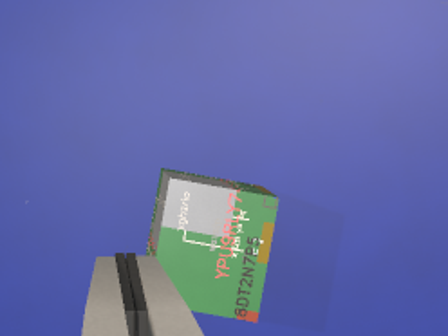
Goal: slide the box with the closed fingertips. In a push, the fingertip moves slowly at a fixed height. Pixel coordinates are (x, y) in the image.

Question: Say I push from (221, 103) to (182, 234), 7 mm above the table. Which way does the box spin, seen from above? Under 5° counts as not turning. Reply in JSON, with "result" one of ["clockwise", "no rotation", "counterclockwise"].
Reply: {"result": "counterclockwise"}

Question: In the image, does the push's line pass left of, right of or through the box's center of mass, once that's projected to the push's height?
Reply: Left of it

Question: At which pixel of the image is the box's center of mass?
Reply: (207, 241)

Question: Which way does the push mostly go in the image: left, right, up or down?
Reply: down
